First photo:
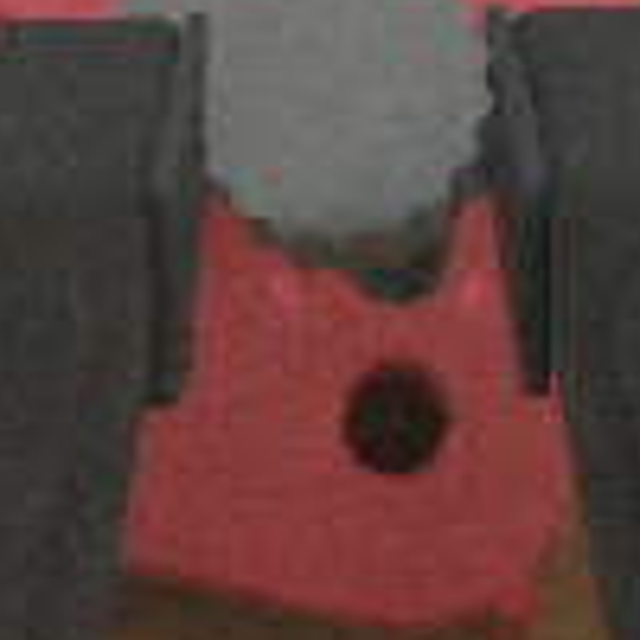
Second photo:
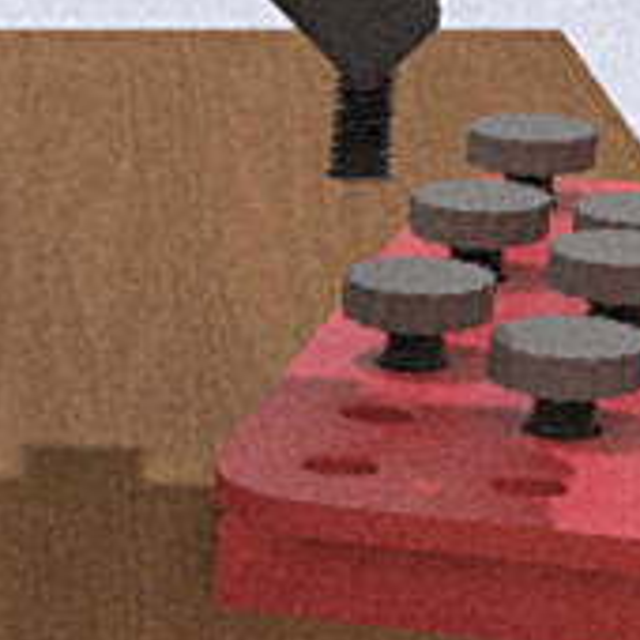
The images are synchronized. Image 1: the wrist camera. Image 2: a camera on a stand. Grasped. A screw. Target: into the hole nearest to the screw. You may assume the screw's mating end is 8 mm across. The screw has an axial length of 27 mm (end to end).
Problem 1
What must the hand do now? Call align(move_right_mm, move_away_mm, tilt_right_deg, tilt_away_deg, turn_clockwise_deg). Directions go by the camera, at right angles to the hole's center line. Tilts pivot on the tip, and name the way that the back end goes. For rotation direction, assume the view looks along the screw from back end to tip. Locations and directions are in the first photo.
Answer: align(-0.1, 0.2, 8, 1, 0)
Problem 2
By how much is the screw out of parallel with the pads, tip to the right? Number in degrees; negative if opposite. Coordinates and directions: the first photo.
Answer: 8
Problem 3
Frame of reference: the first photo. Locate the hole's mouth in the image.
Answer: [393, 414]
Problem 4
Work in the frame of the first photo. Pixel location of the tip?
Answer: [399, 252]
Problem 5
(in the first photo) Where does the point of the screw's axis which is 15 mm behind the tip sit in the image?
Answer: [368, 165]
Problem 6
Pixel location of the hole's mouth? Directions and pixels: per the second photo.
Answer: [340, 463]
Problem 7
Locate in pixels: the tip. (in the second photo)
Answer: [359, 179]
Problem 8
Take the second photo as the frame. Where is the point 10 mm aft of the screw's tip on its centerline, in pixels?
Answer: [365, 92]
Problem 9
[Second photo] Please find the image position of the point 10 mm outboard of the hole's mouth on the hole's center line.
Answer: [346, 383]
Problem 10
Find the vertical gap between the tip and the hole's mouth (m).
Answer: 0.035 m
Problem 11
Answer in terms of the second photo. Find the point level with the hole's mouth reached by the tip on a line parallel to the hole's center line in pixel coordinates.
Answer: [338, 463]
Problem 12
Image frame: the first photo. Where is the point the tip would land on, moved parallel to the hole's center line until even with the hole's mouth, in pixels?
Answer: [394, 417]
